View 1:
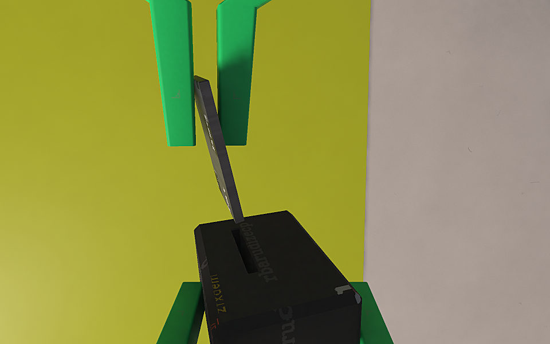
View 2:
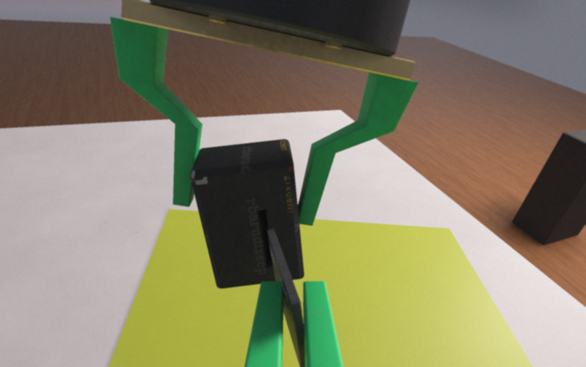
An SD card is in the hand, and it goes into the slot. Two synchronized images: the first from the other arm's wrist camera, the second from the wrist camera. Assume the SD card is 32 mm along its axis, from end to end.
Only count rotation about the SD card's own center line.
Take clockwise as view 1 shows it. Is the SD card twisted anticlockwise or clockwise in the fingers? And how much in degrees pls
anticlockwise, 6 deg
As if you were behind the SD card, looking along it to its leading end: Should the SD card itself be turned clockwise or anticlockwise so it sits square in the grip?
clockwise
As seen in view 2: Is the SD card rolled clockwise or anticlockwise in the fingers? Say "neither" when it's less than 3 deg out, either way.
anticlockwise
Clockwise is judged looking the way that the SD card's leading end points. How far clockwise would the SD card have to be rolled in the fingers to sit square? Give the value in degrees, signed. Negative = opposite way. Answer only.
+6
